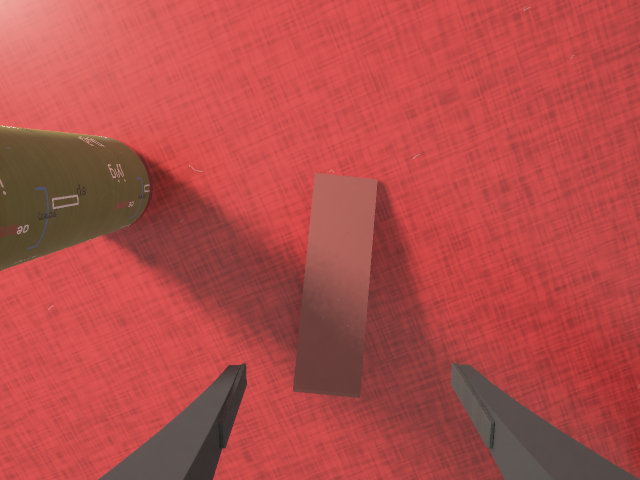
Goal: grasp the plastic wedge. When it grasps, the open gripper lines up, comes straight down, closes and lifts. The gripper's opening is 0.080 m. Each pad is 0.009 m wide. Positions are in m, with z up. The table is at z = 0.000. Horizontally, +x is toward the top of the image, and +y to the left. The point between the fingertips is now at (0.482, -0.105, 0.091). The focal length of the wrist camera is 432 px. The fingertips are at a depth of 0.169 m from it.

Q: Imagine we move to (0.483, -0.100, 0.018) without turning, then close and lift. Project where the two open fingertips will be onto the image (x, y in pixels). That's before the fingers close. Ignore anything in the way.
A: (260, 308) and (404, 308)

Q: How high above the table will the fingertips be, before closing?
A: 0.018 m

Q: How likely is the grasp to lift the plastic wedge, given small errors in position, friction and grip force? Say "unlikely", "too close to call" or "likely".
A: likely

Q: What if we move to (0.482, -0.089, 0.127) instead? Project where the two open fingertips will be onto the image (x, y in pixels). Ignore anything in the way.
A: (175, 430) and (433, 429)

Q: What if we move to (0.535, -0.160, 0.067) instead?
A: (382, 232) and (572, 231)

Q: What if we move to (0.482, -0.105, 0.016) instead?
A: (269, 309) and (412, 308)
